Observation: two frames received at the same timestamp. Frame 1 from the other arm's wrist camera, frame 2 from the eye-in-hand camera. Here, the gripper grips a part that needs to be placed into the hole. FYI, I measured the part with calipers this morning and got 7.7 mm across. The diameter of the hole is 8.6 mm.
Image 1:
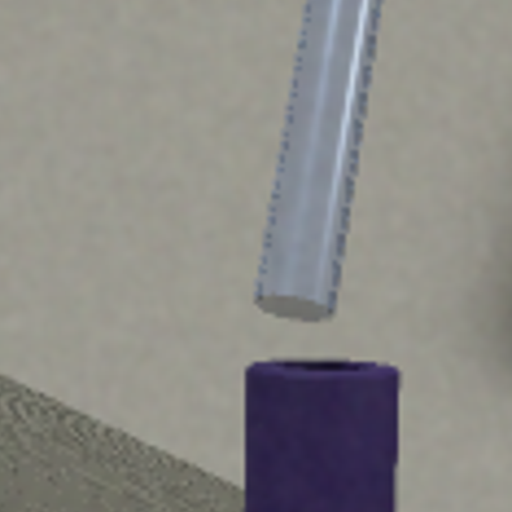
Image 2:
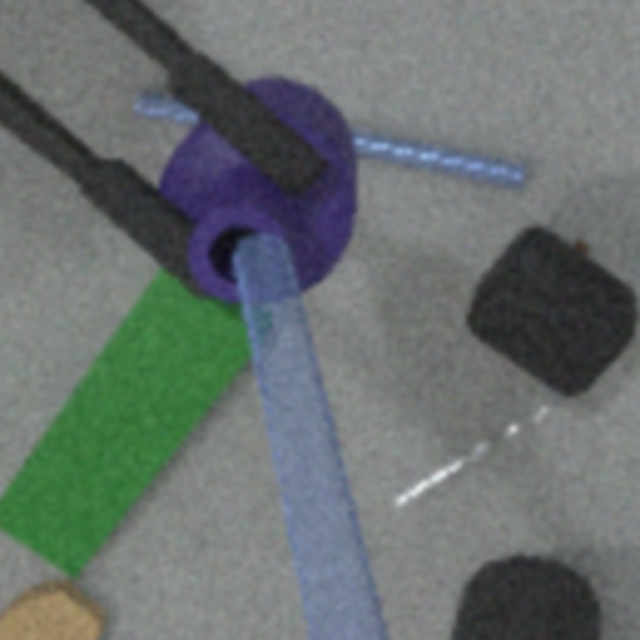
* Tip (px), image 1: (293, 308)
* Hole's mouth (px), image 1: (323, 366)
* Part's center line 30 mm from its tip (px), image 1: (339, 25)
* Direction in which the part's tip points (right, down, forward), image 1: [-0.16, 0.96, -0.22]
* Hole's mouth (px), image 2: (239, 255)
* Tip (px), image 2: (261, 257)
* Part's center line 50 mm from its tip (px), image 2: (314, 488)
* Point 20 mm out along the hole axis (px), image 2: (228, 288)
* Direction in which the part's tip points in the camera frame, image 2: [-0.15, -0.71, 0.68]
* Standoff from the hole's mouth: 5.1 mm
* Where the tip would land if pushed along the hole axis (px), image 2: (263, 249)
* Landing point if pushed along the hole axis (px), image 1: (292, 363)
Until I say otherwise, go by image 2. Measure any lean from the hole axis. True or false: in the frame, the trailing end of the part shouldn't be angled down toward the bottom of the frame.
True
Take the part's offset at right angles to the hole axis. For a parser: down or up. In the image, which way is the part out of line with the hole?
up
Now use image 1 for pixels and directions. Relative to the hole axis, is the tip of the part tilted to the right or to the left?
Left
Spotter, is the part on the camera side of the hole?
No
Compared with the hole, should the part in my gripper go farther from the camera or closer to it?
It should go closer to the camera.
